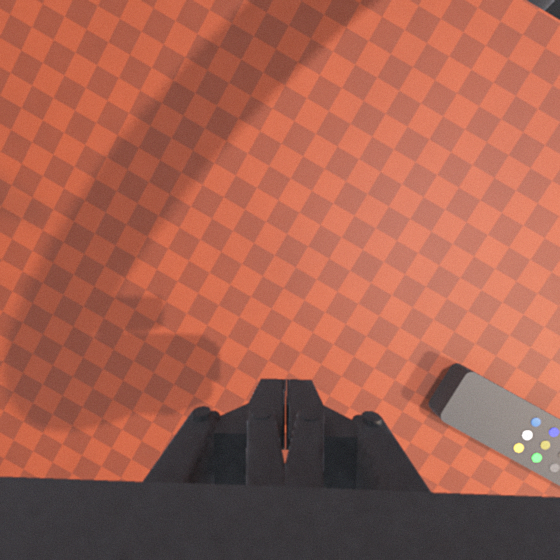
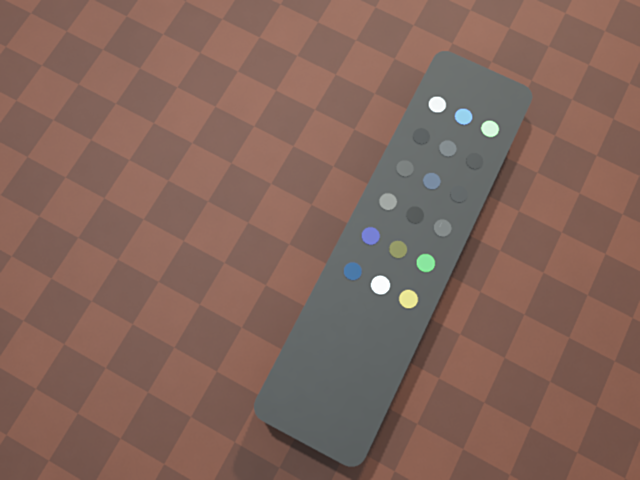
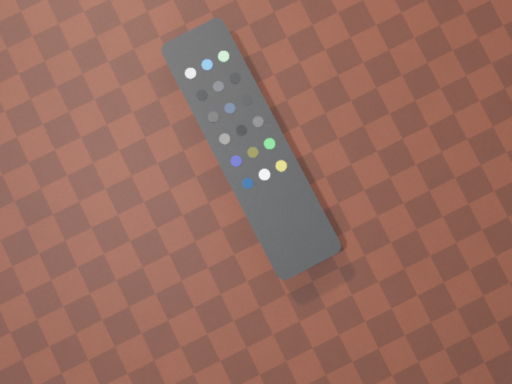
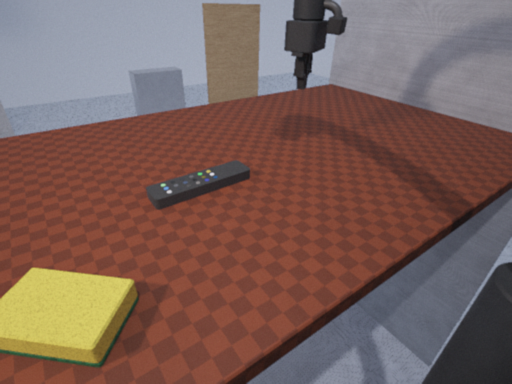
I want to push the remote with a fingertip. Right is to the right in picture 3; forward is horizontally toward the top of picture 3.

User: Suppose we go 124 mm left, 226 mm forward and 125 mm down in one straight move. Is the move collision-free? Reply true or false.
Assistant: false
